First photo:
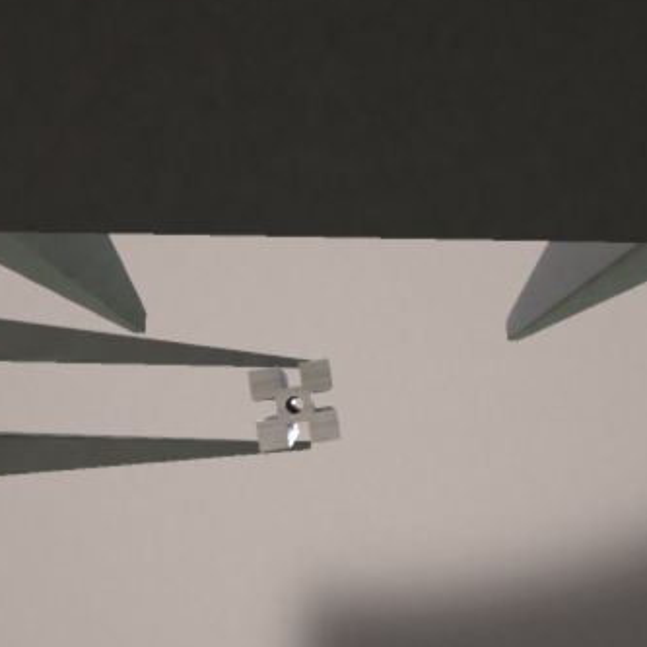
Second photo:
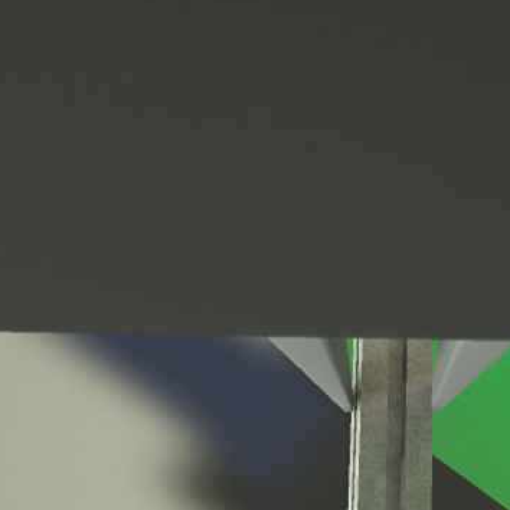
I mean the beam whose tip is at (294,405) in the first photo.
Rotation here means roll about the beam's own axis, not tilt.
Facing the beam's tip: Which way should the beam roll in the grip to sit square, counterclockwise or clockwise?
Clockwise
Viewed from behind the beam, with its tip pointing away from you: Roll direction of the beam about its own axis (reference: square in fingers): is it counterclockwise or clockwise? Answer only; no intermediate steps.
Clockwise
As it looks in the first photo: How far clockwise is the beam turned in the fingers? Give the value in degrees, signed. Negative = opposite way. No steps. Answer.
-10.6
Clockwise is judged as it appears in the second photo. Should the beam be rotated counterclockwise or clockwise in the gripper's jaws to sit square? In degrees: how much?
Counterclockwise, 10.6 deg
